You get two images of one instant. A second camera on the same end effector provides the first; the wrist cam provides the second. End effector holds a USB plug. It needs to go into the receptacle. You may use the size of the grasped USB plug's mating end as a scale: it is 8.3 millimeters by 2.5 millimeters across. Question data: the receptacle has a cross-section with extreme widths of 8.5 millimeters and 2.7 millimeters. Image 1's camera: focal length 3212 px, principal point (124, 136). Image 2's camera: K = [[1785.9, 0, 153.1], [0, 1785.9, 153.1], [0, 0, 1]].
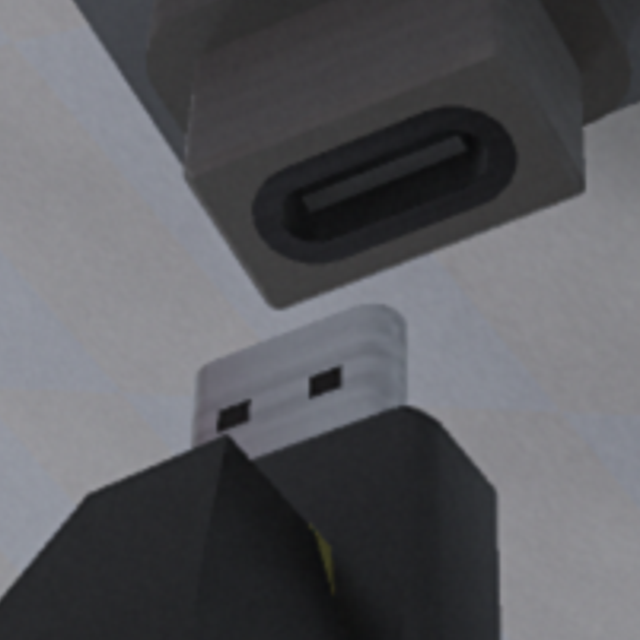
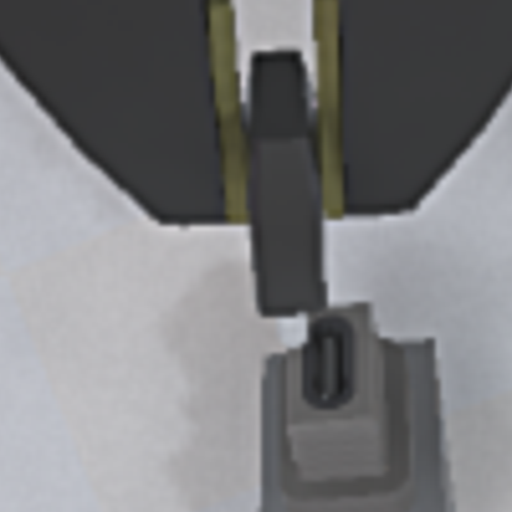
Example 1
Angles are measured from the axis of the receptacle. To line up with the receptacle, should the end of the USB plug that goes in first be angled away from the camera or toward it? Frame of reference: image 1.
away

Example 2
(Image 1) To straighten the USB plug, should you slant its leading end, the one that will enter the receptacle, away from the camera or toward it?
away

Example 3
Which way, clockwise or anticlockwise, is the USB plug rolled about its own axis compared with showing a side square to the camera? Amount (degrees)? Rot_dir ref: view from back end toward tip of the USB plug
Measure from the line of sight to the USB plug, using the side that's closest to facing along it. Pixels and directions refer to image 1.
32° anticlockwise

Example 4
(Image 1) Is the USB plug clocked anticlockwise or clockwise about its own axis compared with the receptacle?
Anticlockwise
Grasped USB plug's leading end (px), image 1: (300, 350)
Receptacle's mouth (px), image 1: (383, 186)
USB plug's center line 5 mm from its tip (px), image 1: (296, 457)
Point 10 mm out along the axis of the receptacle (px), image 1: (377, 350)
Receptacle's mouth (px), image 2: (328, 361)
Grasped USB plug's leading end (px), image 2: (291, 308)
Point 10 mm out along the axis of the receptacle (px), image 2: (309, 288)
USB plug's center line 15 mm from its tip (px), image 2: (284, 191)
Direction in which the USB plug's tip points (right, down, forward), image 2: [0.09, 0.67, 0.74]
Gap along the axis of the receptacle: 10.4 mm
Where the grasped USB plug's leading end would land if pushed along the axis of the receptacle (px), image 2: (312, 384)
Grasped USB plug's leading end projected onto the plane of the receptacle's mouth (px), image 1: (311, 179)

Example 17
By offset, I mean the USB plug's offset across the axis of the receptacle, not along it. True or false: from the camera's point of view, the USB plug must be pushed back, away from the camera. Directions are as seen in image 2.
True

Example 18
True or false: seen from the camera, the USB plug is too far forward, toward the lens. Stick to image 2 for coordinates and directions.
True
